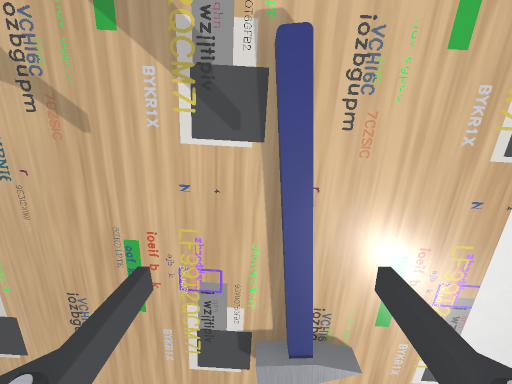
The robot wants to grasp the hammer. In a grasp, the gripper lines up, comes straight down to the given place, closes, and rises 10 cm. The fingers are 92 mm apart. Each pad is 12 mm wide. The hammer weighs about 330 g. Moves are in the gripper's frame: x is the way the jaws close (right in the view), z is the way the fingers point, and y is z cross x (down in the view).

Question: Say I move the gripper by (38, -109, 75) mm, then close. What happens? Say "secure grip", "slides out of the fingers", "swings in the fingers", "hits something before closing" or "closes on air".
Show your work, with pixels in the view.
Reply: Open fingertips: (246, 39) and (403, 35)
Their height above the table: 8 mm
Way in: clear.
The fingers overlap it by 9 mm from their tips.
Width at the pads: 19 mm
Once gripped, the pads press on it head-on.
Weight: about 330 g
Center of mass: (296, 343), 232 mm horizontally from the middle of where it's gripped
That's more twist than the pads can resist.
Answer: swings in the fingers

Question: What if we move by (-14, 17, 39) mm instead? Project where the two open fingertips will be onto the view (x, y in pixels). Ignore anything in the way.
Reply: (162, 261) and (315, 261)
